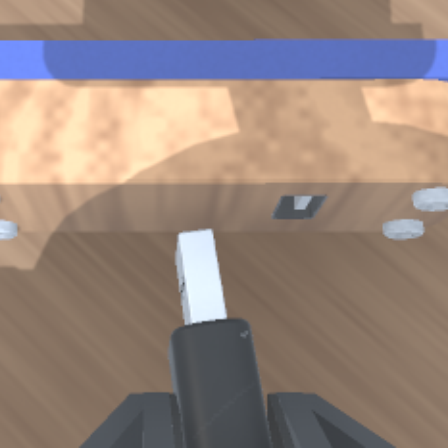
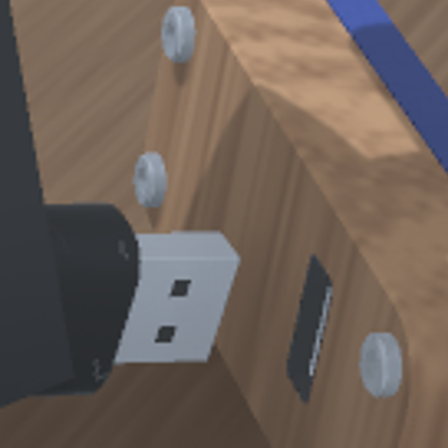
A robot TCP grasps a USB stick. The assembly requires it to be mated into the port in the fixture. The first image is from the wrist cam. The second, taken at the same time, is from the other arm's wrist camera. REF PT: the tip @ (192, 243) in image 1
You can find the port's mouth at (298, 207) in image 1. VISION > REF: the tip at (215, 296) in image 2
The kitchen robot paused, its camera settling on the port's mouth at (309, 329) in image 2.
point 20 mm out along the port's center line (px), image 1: (309, 370)
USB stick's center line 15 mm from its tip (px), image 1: (211, 359)
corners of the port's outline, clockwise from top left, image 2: (312, 254), (332, 286), (306, 403), (287, 369)
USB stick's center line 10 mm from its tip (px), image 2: (122, 298)
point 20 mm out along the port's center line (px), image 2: (102, 334)
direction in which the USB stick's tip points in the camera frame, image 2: [0.91, 0.03, 0.41]
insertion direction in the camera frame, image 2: [0.97, 0.01, 0.26]
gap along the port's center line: 4 mm
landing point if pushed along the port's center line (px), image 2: (250, 295)
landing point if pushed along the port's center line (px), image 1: (192, 217)

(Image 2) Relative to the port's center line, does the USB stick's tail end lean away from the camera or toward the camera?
toward

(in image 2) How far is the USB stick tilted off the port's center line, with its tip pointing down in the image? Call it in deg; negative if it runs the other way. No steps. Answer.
-0.1

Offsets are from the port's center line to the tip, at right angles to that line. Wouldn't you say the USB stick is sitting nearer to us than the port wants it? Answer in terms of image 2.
No

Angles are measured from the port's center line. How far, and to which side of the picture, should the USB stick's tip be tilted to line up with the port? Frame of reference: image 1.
8.0° to the right

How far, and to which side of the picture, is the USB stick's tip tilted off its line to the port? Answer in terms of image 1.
8.0° to the left
